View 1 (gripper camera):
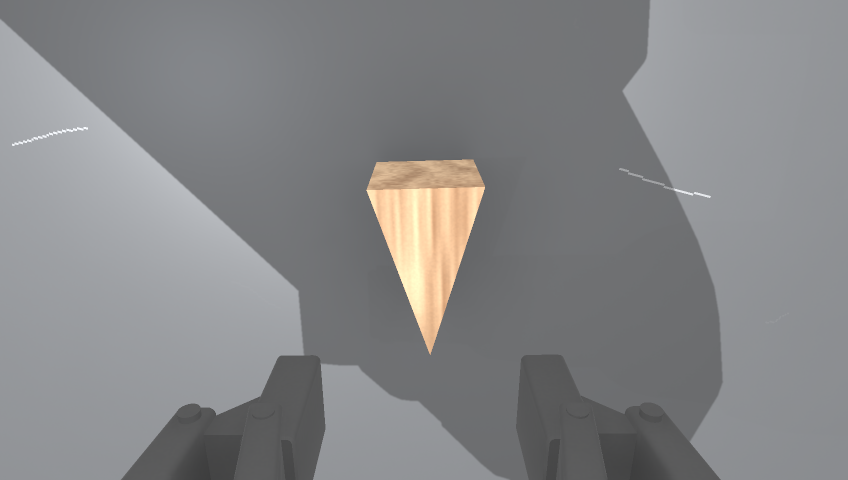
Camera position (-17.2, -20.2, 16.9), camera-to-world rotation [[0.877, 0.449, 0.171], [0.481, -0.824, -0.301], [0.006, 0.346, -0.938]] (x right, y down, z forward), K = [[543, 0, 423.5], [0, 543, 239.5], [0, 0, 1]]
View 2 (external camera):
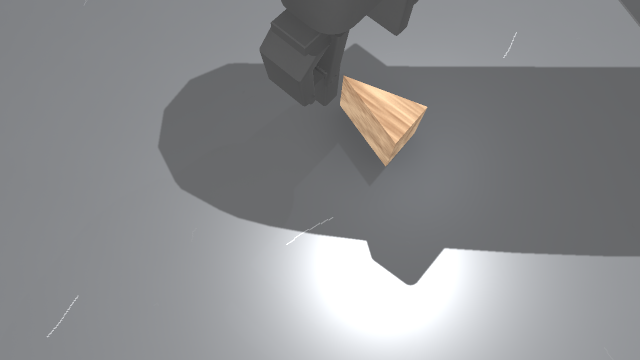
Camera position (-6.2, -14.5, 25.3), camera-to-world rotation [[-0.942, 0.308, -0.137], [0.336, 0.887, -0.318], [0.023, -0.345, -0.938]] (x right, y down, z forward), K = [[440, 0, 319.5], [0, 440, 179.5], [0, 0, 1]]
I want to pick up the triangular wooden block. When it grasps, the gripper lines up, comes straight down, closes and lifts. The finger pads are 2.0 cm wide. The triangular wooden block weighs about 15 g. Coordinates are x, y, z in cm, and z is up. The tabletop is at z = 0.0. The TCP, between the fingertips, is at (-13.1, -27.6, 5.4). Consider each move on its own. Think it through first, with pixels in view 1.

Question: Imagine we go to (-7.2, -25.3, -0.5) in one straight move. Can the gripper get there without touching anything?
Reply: Path of the gripper's tip: (420, 393) to (595, 313)
Height above the table: 5.4 cm to -0.5 cm
After 3.4 cm, a finger hits the triangular wooden block at (421, 329).
Answer: No.

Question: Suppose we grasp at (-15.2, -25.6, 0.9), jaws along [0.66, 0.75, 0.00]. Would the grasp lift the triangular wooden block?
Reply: Open fingertips: (319, 257) and (465, 206)
Their height above the table: 0.9 cm
Way in: a finger hits the triangular wooden block at (465, 193).
Answer: No

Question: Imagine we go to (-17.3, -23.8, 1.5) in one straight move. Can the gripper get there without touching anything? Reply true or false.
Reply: Path of the gripper's tip: (420, 393) to (355, 153)
Height above the table: 5.4 cm to 1.5 cm
After 3.9 cm, a finger hits the triangular wooden block at (475, 215).
Answer: false

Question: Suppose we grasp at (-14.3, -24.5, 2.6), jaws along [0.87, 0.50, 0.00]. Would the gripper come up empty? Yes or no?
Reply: Open fingertips: (350, 236) and (525, 232)
Their height above the table: 2.6 cm
Way in: clear.
The fingers overlap it by 0.8 cm from their tips.
Width at the pads: 2.6 cm
Once gripped, the pads press on it about 15° from head-on.
Weight: about 15 g
Center of mass: (426, 227), 0.1 cm horizontally from the middle of where it's gripped
The pads can hold that.
Answer: No

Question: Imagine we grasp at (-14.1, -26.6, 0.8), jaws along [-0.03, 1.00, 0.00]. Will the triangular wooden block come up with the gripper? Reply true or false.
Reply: Open fingertips: (376, 330) and (443, 205)
Their height above the table: 0.8 cm
Way in: a finger hits the triangular wooden block at (411, 211).
Answer: false
